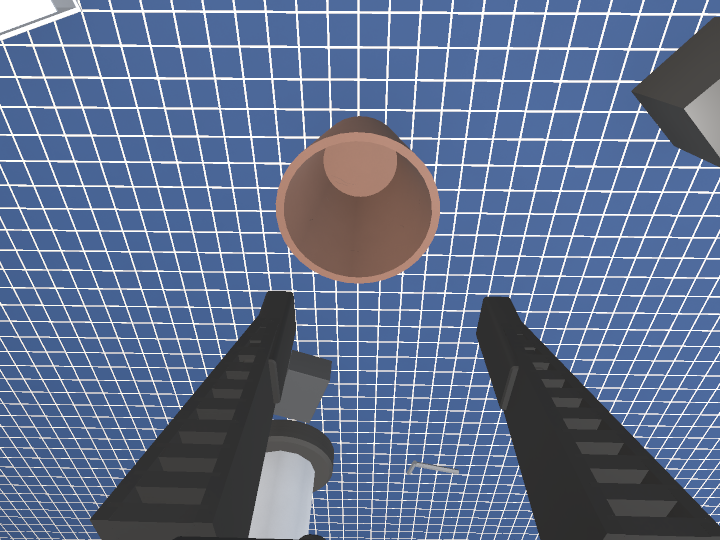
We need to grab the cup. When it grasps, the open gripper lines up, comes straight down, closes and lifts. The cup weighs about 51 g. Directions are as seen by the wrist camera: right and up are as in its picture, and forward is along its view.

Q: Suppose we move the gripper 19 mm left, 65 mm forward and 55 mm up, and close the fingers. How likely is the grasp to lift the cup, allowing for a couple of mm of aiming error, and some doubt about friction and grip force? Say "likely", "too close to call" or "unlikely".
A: unlikely
